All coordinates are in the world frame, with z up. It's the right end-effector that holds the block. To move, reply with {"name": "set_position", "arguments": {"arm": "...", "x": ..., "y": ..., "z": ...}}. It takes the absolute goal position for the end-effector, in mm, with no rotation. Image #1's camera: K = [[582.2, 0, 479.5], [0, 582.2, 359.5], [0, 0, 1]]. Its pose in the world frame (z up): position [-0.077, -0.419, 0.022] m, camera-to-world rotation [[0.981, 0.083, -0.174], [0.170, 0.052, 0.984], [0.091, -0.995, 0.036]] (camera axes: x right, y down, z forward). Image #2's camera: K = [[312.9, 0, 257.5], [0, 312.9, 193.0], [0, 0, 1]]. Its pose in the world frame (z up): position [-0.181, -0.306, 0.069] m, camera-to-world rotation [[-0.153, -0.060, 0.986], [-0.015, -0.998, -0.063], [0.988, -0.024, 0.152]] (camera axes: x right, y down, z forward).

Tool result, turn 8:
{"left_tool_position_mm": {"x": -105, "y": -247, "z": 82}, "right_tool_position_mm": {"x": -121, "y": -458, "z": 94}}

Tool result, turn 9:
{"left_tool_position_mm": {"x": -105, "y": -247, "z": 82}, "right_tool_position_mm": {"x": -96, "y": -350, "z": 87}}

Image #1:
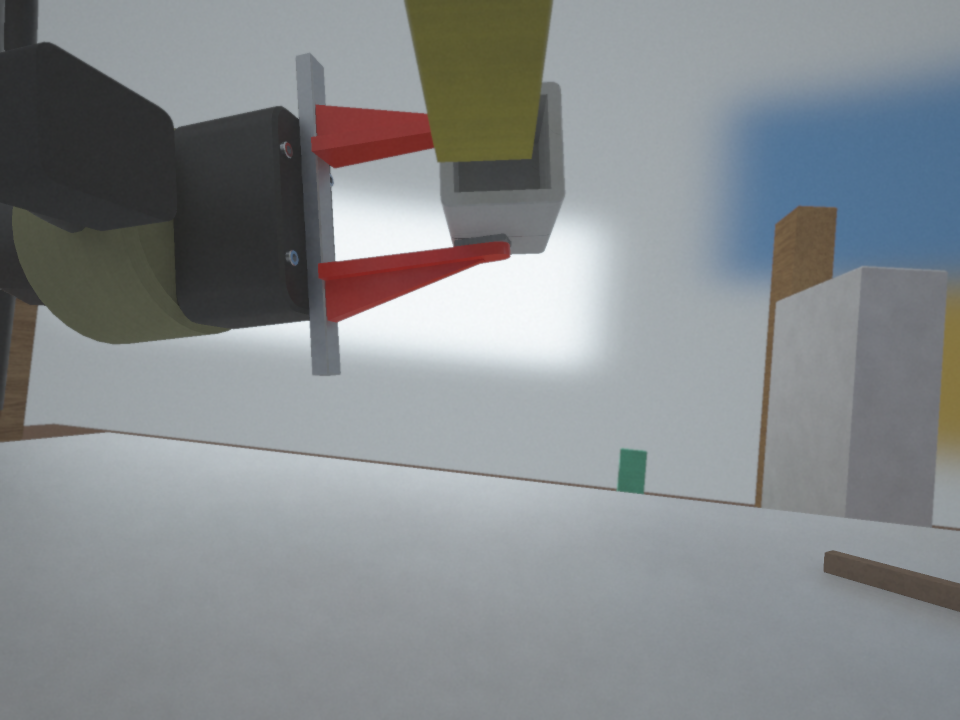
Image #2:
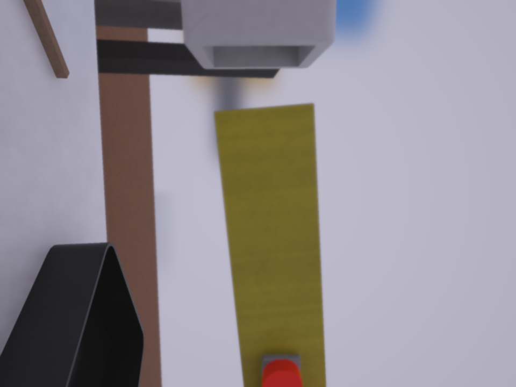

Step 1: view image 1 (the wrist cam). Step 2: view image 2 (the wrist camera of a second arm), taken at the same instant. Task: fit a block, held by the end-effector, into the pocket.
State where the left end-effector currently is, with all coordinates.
{"x": -105, "y": -247, "z": 82}

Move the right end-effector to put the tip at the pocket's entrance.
{"name": "set_position", "arguments": {"arm": "right", "x": -94, "y": -337, "z": 87}}
